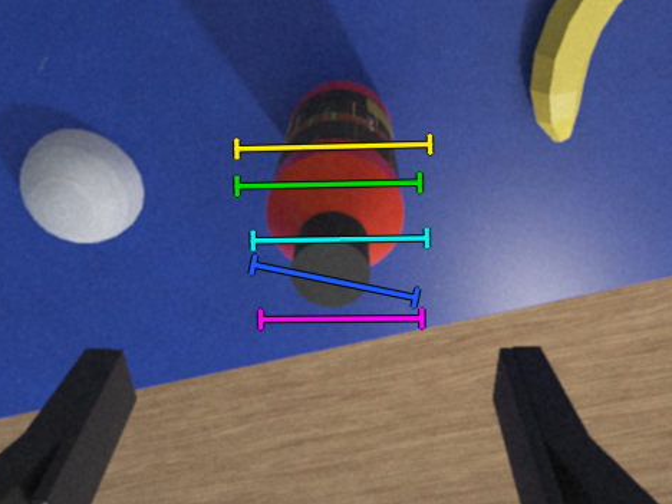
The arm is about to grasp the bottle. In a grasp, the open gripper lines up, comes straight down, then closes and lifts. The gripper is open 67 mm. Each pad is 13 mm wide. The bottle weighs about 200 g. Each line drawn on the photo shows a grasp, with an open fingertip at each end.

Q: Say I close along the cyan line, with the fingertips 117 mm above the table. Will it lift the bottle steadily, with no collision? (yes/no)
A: yes
